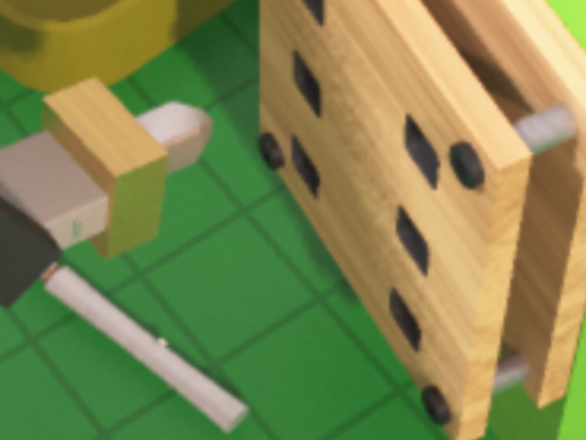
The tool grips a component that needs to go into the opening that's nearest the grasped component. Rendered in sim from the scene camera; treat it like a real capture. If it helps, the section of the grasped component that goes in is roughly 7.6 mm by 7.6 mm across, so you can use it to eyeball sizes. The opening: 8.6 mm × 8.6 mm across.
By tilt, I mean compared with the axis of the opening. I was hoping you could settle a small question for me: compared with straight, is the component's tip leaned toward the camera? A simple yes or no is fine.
No
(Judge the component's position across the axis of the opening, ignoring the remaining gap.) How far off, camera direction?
2.9 mm too far from the camera.
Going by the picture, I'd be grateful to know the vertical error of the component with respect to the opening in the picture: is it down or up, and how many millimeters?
Up, 0.7 mm
